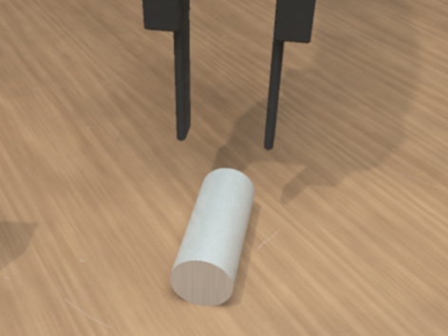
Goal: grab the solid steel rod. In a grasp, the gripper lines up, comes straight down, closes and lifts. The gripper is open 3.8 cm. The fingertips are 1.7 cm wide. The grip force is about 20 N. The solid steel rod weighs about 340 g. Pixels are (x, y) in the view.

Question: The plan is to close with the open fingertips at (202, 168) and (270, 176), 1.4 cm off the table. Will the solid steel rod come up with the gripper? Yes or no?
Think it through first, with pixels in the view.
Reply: Way in: clear.
Between the pads: nothing. They close 0.9 cm to the side of it.
Answer: No
